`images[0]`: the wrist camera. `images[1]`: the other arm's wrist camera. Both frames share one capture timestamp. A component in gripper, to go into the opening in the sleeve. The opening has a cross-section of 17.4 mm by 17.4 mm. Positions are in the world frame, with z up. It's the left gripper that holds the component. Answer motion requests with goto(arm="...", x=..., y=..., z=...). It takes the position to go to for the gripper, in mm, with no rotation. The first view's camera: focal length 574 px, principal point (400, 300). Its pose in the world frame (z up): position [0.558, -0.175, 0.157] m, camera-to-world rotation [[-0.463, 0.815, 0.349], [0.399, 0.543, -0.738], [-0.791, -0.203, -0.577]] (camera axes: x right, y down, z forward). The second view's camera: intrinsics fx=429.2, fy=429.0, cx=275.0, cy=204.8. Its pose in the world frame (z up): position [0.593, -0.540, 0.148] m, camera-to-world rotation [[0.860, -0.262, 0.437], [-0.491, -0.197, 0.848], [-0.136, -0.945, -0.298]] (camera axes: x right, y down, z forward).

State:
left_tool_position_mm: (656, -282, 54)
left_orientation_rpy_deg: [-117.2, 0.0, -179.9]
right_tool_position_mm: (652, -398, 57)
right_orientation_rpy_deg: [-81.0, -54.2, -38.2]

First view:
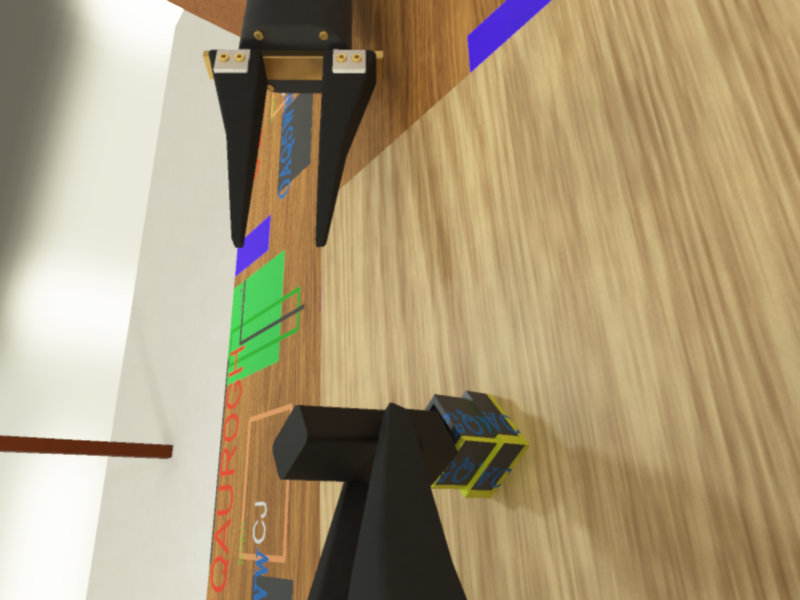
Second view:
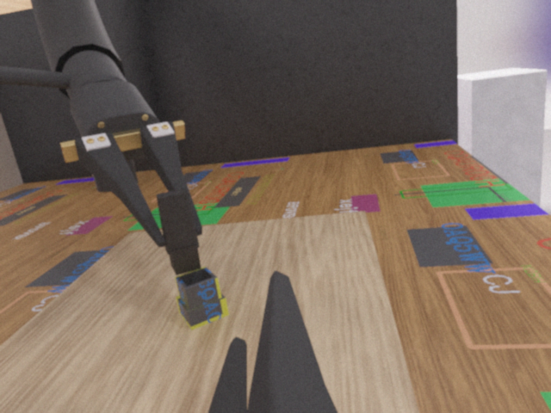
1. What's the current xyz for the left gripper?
(656, -282, 54)

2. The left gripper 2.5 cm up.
goto(arm="left", x=656, y=-282, z=79)
